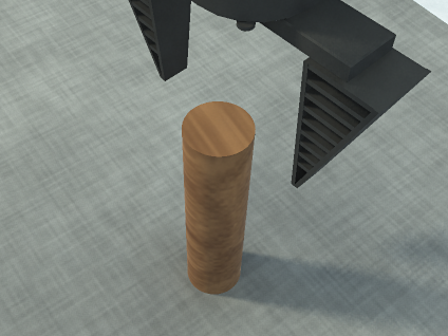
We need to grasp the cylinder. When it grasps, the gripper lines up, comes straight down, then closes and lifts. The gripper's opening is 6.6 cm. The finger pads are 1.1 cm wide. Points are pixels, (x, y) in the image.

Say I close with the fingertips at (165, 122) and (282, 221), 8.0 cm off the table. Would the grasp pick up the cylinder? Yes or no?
Yes
